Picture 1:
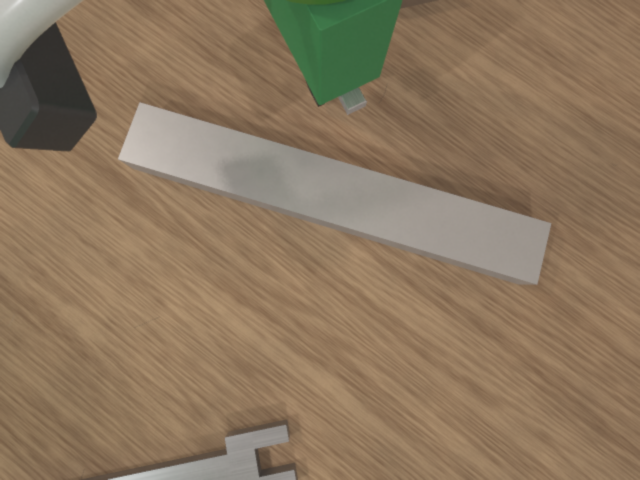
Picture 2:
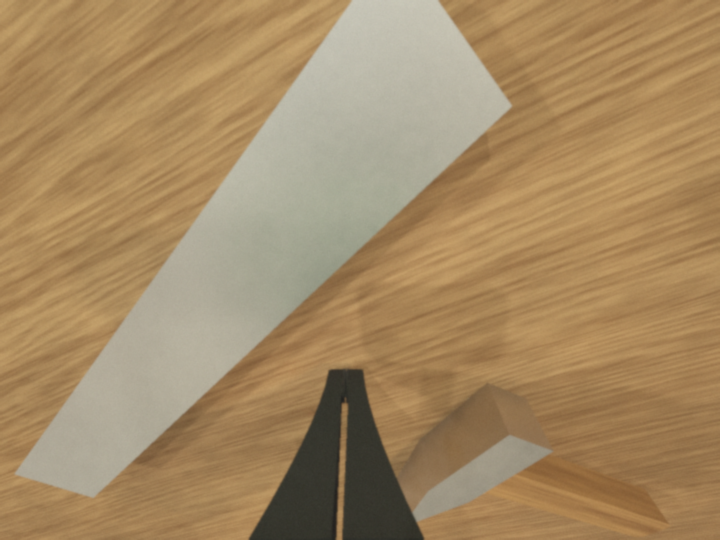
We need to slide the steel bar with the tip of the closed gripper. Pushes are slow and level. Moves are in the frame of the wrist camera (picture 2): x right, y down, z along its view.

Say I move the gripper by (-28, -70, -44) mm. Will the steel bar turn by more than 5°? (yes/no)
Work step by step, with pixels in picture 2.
The push goes from (346, 372) to (250, 193).
In picture 2, it goes mostly up.
The center of mass is at (180, 341). Projected to the push's height, it's at (183, 337).
The push's line passes right of the center of mass.
Pushing up, right of the center of mass, turns it counterclockwise.
Answer: yes
